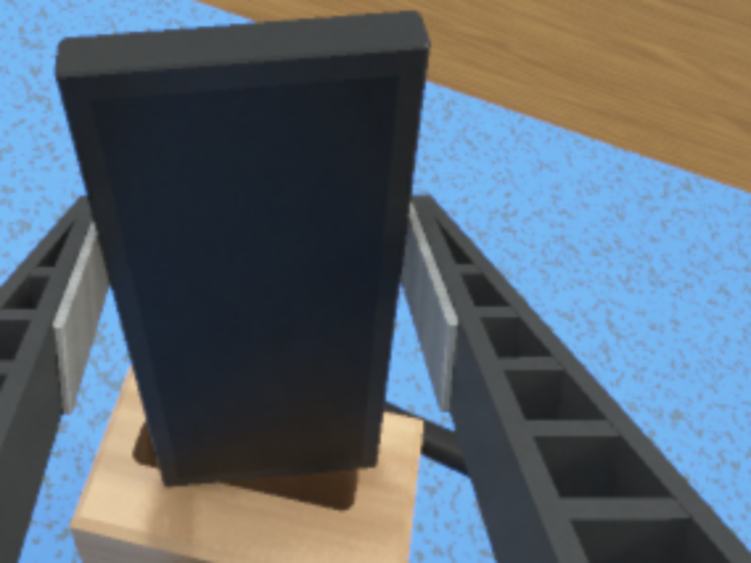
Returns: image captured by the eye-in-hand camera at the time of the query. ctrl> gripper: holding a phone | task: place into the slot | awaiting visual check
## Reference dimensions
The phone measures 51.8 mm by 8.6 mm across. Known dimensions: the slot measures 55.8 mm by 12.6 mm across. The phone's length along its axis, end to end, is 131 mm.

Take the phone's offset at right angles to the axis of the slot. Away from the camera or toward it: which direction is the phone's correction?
Away from the camera.
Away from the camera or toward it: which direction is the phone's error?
Toward the camera.
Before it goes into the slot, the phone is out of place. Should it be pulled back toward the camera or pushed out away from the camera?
Pushed out
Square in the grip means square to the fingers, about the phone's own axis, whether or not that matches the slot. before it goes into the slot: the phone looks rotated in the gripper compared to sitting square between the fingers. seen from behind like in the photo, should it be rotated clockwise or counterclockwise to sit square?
clockwise
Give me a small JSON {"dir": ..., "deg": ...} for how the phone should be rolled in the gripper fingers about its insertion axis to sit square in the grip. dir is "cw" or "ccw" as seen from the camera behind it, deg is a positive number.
{"dir": "cw", "deg": 4}
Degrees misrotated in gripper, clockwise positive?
-4°
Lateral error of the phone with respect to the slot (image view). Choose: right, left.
Right
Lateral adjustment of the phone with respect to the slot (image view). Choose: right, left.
Left
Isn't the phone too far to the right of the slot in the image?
Yes
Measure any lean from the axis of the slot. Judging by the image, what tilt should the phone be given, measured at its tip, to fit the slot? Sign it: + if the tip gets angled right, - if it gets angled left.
-2°
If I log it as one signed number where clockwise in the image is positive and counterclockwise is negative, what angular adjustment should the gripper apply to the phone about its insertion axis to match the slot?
18°
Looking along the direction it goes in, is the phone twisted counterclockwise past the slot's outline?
Yes.
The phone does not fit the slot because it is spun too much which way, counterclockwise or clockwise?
counterclockwise
